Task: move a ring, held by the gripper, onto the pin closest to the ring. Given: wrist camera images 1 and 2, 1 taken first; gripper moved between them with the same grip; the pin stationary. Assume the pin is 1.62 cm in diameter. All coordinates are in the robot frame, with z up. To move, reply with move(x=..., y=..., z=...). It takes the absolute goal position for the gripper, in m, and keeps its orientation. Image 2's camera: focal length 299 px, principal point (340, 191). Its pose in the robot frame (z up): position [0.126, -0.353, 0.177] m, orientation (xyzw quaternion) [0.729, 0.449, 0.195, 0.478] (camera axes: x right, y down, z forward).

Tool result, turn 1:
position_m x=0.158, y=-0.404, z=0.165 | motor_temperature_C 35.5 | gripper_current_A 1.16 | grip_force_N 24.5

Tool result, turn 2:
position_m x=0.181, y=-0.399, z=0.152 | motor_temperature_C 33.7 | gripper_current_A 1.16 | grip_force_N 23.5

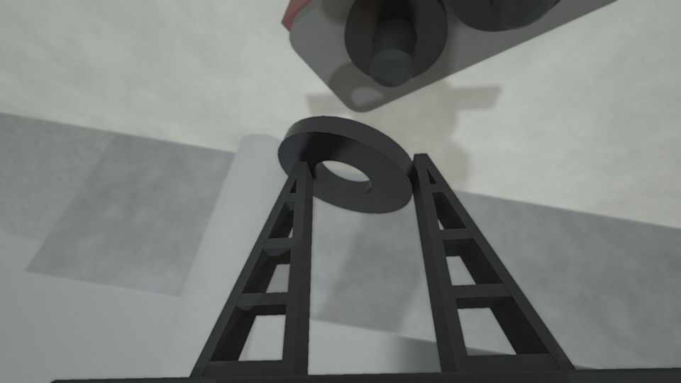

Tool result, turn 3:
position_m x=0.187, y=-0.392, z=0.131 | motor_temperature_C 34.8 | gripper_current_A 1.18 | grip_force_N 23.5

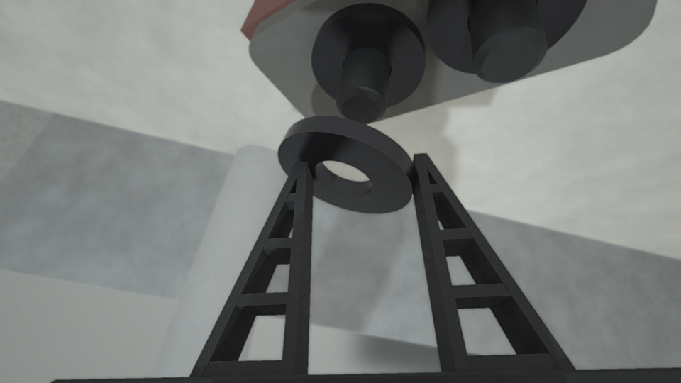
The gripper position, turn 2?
x=0.181, y=-0.399, z=0.152
